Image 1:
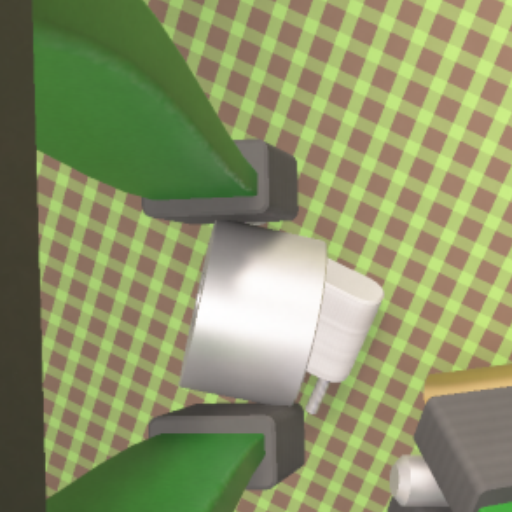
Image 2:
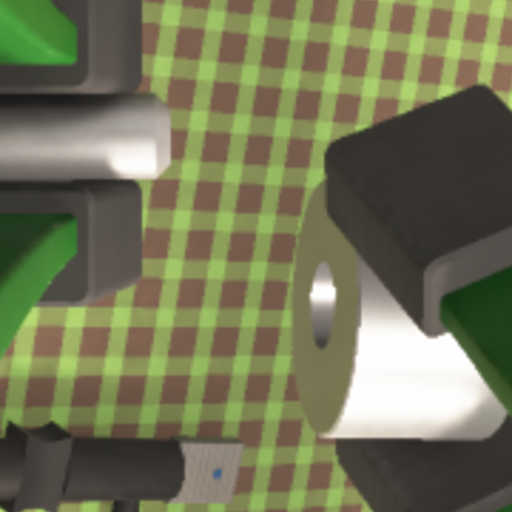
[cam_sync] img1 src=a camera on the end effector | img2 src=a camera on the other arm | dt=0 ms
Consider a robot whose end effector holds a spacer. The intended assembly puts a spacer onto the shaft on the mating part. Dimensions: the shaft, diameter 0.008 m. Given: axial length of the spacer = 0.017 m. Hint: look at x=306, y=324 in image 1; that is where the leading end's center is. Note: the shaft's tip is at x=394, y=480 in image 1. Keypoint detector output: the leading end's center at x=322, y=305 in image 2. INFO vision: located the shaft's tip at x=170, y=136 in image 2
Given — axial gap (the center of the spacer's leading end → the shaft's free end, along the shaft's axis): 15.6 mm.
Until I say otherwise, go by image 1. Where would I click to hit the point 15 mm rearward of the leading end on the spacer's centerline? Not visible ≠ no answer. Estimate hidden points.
x=210, y=304
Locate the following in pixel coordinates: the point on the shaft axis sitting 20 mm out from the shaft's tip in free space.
x=268, y=477
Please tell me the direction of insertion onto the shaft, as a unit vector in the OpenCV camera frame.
[0.96, 0.07, 0.27]
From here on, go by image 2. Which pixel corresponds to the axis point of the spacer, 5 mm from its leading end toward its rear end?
x=369, y=306
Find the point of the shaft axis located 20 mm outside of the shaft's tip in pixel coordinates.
x=386, y=136
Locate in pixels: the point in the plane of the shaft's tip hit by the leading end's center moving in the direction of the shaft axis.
x=168, y=307
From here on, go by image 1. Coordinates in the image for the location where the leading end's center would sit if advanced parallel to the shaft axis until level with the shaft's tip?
x=402, y=330
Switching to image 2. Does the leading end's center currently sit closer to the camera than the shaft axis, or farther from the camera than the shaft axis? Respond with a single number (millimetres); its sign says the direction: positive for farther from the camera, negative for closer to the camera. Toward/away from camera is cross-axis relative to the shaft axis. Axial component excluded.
16.9
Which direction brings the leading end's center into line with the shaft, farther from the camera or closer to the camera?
Closer
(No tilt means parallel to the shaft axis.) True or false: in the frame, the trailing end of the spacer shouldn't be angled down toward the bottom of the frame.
True
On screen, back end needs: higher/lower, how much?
Higher, 3°
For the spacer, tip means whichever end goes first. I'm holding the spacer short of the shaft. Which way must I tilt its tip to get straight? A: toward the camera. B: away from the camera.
B
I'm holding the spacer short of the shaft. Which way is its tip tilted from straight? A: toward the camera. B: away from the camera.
A
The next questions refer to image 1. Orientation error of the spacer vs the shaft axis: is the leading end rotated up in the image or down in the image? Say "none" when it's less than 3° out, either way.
Down
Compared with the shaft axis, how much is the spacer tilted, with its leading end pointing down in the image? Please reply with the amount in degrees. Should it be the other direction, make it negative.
9
